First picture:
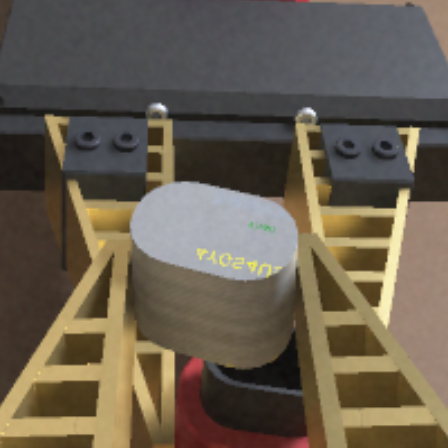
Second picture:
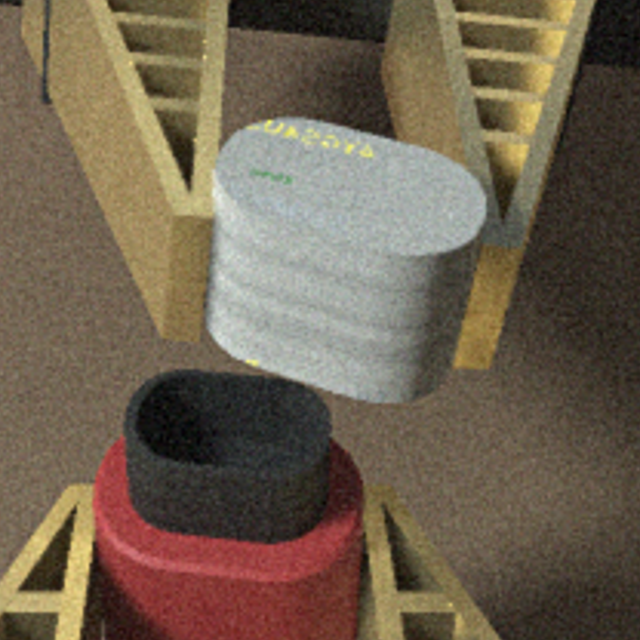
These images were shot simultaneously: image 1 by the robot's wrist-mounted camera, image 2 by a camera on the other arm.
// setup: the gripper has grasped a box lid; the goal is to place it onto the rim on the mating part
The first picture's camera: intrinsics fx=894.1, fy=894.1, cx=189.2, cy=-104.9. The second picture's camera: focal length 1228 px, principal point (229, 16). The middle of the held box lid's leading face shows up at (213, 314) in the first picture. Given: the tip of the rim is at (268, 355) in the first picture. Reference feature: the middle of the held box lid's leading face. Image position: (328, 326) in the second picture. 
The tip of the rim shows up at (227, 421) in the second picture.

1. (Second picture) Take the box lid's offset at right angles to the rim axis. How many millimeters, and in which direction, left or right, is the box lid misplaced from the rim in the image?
9.5 mm, right

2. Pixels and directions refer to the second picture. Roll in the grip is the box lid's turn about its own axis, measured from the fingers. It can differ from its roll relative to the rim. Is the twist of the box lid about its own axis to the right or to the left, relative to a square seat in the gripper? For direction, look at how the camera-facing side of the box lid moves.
Left

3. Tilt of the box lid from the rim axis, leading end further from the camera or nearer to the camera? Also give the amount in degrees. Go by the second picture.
Nearer, 1°

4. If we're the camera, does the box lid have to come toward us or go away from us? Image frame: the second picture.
toward us

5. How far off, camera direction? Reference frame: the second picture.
2.3 mm too far from the camera.

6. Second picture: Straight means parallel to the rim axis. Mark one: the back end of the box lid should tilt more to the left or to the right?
left

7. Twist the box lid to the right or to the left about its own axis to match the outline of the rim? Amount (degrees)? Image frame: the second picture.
Right, 12°
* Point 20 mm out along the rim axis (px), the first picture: (283, 256)
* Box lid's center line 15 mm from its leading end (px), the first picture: (213, 237)
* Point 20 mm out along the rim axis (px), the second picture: (224, 260)
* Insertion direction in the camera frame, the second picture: [0.01, 0.87, 0.49]
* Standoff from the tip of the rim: 10.3 mm
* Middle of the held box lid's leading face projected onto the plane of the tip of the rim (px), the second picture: (325, 405)
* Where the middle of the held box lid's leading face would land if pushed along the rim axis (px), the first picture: (207, 364)
